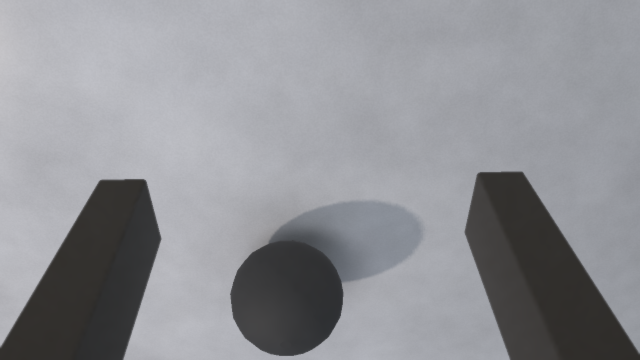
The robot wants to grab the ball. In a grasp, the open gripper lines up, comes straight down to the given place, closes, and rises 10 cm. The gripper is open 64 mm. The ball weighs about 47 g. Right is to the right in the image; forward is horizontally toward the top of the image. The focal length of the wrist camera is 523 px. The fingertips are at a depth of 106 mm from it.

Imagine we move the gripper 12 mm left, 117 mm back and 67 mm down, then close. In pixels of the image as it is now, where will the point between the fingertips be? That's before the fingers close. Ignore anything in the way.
(285, 313)

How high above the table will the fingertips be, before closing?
43 mm

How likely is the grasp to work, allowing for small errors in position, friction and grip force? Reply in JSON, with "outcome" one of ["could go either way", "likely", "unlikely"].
{"outcome": "unlikely"}

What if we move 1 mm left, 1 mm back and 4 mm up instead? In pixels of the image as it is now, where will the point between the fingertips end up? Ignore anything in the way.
(306, 225)

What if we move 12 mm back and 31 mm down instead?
(311, 167)

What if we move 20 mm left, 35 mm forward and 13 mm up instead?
(173, 83)

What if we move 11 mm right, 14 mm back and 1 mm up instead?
(364, 258)

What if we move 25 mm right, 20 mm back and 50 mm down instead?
(393, 151)

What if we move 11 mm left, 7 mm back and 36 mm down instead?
(271, 141)
